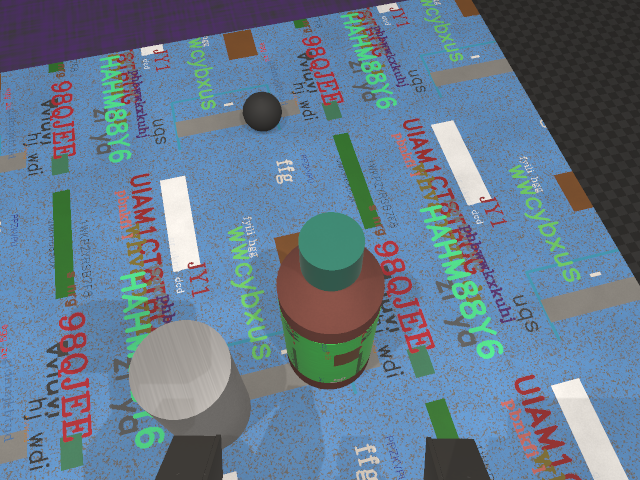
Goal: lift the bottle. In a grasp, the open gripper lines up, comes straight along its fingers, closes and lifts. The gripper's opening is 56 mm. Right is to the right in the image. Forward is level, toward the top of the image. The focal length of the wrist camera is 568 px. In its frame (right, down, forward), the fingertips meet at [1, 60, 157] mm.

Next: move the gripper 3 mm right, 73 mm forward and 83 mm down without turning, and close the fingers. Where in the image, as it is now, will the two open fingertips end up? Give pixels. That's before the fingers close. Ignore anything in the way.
[270, 318] and [390, 319]

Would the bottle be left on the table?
Yes
